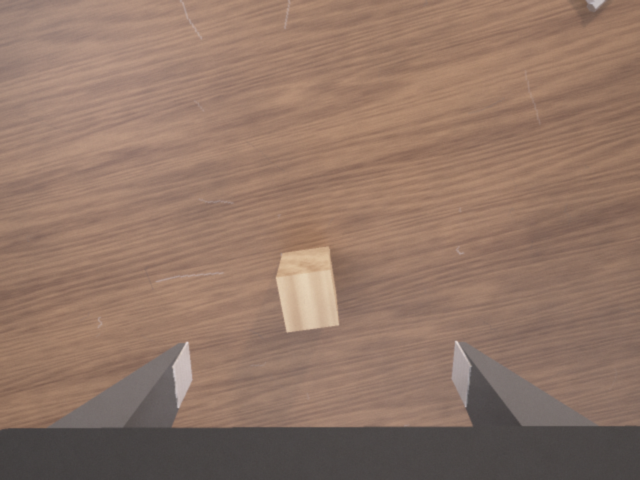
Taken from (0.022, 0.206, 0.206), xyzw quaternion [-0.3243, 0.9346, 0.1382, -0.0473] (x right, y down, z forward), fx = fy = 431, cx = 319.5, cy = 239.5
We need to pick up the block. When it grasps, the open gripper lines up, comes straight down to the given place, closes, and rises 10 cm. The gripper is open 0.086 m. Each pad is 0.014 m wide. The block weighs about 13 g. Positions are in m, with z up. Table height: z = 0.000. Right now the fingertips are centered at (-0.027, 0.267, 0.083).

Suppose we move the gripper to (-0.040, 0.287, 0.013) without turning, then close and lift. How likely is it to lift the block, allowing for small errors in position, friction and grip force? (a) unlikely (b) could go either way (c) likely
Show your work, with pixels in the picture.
Open fingertips: (231, 324) and (403, 323)
Their height above the table: 0.013 m
Way in: clear.
The fingers overlap it by 0.021 m from their tips.
They meet a corner or a slope.
That's too steep for friction to hold.
Answer: a
